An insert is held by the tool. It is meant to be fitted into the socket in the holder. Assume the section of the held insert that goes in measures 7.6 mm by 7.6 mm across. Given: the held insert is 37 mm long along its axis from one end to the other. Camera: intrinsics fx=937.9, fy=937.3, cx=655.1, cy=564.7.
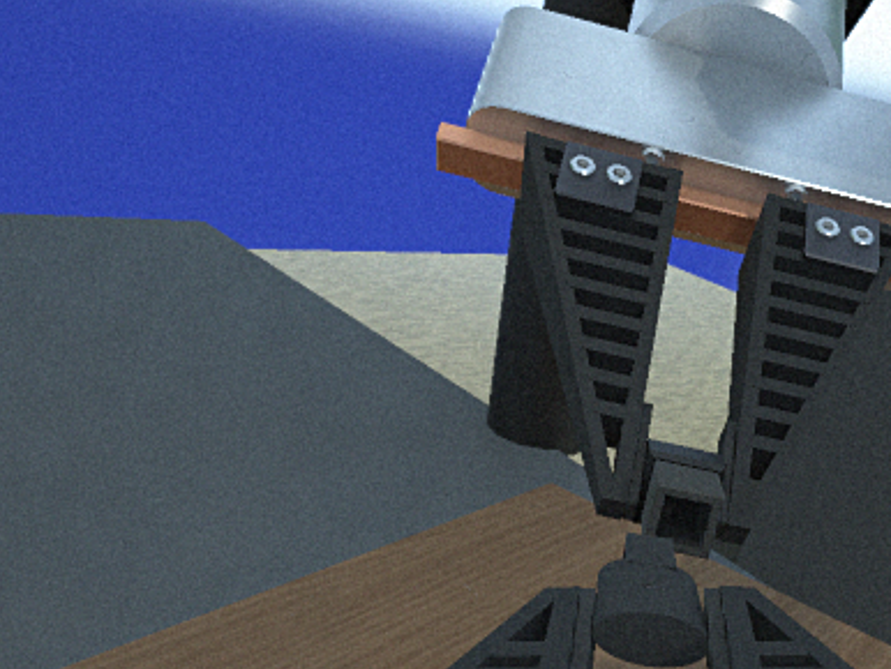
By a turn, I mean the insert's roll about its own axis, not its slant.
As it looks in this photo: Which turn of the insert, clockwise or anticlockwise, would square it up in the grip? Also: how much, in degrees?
anticlockwise, 9.9 degrees

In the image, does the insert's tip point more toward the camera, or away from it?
away
